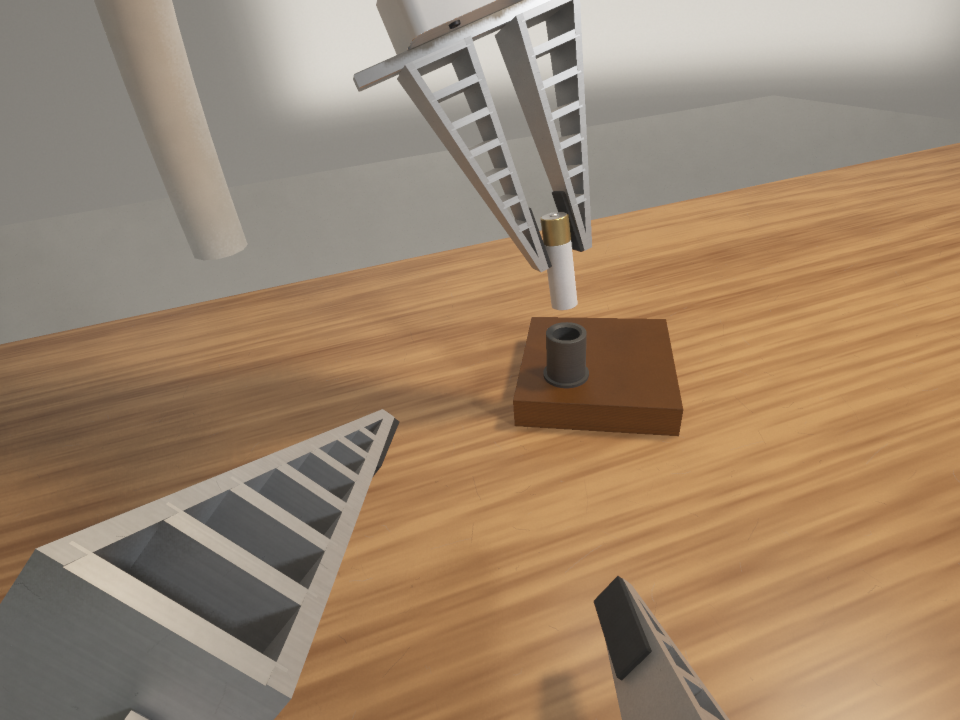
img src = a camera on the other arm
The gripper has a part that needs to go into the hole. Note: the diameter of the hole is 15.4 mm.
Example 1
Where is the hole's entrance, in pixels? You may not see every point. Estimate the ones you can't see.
(566, 332)
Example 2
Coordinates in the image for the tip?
(564, 305)
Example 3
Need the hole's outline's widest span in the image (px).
27 px
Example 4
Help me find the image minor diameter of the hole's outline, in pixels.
14 px
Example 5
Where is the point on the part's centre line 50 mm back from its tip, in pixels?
(554, 215)
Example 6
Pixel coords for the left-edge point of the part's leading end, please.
(551, 306)
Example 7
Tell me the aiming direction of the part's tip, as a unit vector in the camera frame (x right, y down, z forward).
[0.18, 0.86, 0.47]
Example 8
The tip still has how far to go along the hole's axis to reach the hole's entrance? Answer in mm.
16.4 mm
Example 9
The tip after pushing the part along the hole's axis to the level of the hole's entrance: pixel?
(564, 330)
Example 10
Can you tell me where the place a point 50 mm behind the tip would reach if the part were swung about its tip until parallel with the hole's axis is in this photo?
(564, 217)
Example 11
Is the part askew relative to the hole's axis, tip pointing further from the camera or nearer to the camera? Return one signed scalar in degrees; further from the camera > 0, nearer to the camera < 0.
-5
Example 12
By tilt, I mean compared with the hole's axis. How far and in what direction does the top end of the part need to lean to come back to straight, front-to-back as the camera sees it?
5° toward the camera
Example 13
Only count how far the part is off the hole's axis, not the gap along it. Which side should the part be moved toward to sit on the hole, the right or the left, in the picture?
right
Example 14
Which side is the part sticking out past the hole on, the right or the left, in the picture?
left
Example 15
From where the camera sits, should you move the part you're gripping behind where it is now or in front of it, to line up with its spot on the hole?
In front
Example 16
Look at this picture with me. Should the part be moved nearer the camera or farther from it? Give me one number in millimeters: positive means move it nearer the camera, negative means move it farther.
+1.6 mm
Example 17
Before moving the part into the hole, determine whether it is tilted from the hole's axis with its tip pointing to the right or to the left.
right
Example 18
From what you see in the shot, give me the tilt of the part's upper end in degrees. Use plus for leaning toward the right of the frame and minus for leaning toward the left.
-6°
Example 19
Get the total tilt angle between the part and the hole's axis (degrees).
8 deg
